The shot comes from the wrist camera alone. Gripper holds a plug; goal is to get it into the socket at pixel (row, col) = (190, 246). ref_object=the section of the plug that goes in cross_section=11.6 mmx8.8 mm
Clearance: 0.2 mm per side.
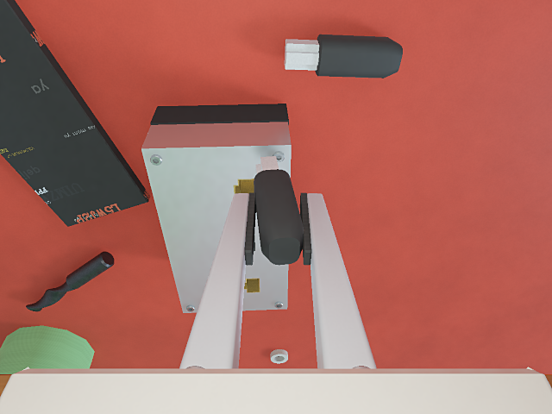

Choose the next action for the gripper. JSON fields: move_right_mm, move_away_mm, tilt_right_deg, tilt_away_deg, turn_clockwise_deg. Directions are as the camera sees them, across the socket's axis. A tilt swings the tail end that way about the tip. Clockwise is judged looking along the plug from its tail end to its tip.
{"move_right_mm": -9.9, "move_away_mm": 18.4, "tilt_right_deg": -4, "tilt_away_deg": 3, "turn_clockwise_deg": 0}
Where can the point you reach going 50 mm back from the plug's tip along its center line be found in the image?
[283, 244]
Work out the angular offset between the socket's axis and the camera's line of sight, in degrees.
37°
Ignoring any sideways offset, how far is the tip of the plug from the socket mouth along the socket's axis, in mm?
9.0 mm
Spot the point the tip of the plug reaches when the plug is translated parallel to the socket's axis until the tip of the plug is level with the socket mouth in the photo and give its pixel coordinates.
[267, 157]
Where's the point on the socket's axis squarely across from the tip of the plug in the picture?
[246, 201]
